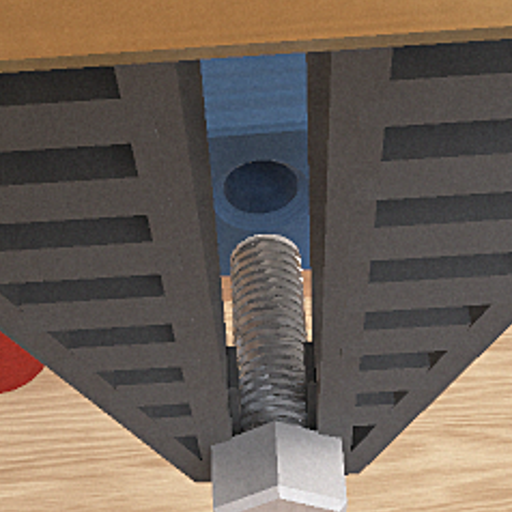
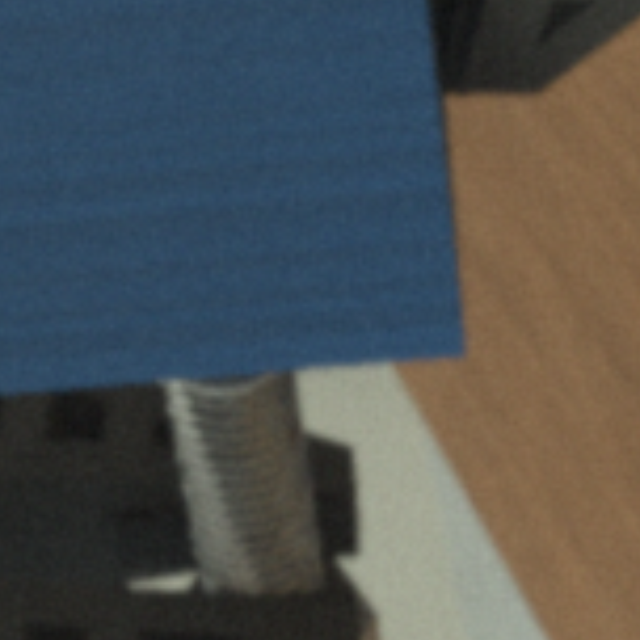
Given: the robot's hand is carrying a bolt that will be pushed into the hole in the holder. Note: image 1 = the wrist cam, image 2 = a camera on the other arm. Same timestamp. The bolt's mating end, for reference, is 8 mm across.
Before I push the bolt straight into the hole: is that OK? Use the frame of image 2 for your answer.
Yes. It's lined up and straight, so guide it straight in.
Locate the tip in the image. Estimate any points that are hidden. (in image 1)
(265, 257)
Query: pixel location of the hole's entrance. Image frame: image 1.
(261, 197)
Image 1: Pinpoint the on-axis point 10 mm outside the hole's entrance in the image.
(267, 264)
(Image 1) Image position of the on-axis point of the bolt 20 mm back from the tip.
(273, 404)
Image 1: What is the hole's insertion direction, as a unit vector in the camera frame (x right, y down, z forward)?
[-0.06, -0.87, 0.50]
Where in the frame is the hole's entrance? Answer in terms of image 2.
(201, 233)
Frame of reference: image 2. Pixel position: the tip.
(224, 341)
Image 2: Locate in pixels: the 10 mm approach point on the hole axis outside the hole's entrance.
(227, 356)
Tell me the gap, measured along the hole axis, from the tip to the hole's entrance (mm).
8.9
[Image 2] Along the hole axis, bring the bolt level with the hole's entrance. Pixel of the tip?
(201, 230)
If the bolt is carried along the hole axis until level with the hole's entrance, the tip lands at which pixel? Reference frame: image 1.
(260, 197)
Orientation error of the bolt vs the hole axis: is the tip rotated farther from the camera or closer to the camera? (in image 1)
Farther
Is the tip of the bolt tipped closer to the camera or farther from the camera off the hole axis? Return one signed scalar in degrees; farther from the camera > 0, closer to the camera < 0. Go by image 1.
2.1
